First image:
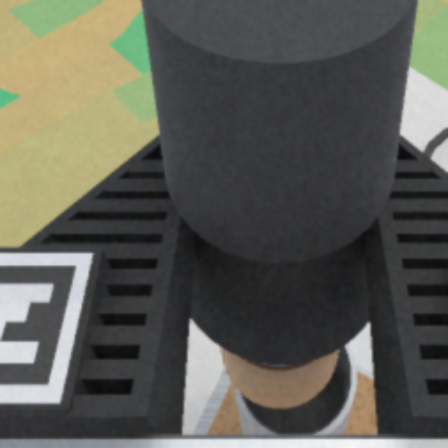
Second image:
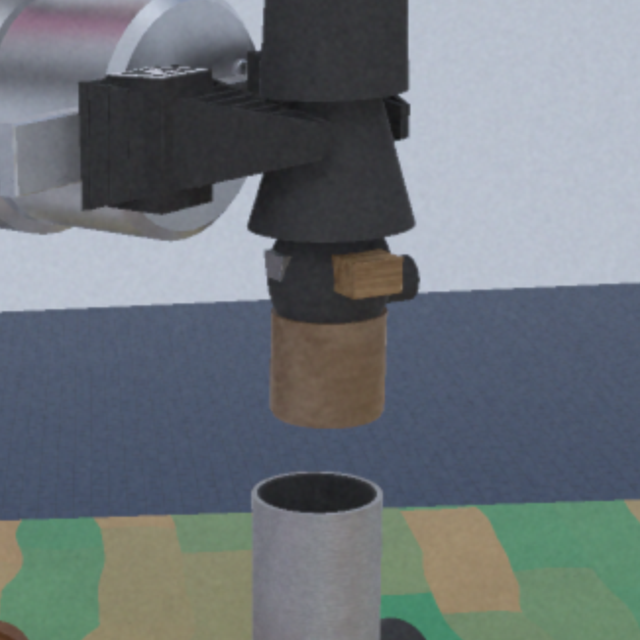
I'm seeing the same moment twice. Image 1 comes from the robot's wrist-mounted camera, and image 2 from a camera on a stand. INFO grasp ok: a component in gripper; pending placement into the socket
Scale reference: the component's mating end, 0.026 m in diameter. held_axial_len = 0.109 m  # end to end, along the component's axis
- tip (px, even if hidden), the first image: (279,343)
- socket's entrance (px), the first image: (294,371)
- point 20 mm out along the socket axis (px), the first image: (295,342)
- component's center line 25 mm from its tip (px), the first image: (279,297)
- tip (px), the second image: (326,411)
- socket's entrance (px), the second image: (316,492)
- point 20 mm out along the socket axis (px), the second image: (317,412)
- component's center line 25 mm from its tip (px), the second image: (328,308)
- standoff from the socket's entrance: 19 mm
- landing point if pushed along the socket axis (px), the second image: (325,488)
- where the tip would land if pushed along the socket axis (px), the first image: (280,370)
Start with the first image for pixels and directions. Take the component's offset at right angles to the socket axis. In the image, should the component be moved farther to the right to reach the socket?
Yes
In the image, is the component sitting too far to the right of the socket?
No
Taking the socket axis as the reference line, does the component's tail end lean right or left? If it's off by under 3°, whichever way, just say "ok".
ok
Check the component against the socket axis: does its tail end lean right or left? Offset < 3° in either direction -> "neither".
neither
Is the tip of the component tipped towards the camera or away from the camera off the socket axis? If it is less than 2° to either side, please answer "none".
none
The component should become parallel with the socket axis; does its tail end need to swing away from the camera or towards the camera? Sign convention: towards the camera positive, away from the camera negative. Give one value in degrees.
1
